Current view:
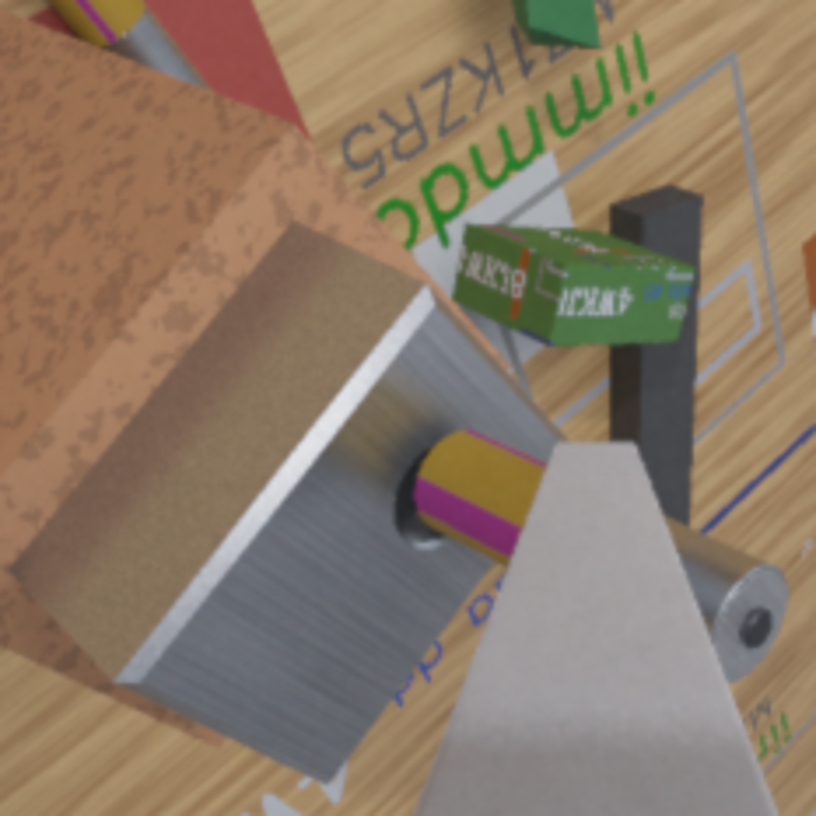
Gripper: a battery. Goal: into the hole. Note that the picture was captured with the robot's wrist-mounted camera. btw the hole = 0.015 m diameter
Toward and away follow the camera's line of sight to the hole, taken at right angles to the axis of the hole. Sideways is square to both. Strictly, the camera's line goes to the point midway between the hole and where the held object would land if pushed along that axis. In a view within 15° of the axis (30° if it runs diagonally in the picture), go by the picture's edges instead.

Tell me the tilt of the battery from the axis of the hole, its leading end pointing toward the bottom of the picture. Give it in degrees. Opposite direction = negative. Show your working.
Leading end at [455, 479]
50 mm back along its center line: [751, 625]
If it were straight, that would be at [734, 651]
The difference has a component of 31.2 px toward the top of the picture
At about 9.03 px/mm, that's 31.2 / 9.03 = 3.5 mm
Its rear end leans asin(3.5 / 50) = 4° that way, so its leading end points toward the bottom of the picture
Final answer: 4
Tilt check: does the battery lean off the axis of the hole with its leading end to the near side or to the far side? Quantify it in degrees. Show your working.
If it were straight, the battery would be seen about 46° from end-on
It's seen about 47° from end-on
Its rear end leans 47 - 46 = 1° to the far side, so its leading end points to the near side
Final answer: Near side, 1°
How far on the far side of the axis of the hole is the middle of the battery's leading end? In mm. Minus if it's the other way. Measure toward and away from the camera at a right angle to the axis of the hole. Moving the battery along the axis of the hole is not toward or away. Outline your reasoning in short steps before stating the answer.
Leading end at [455, 479], hole at [442, 494]
Gap along the axis ≈ 3.1 mm
Pushed straight in, it lands at [440, 470]
Its miss has a component of 13.8 px to the near side
Scale that way ≈ 5.11 px/mm
Offset = 13.8 / 5.11 = 2.7 mm
Final answer: -2.7
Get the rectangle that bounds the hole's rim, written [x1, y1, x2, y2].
[397, 444, 484, 544]
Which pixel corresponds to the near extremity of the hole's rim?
[408, 474]
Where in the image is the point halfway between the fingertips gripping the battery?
[595, 537]
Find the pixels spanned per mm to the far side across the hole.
5.1
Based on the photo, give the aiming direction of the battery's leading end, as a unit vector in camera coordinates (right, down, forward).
[-0.73, -0.33, 0.61]
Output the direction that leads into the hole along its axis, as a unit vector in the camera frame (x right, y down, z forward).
[-0.69, -0.38, 0.62]
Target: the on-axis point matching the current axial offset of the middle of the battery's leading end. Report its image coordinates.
[455, 503]
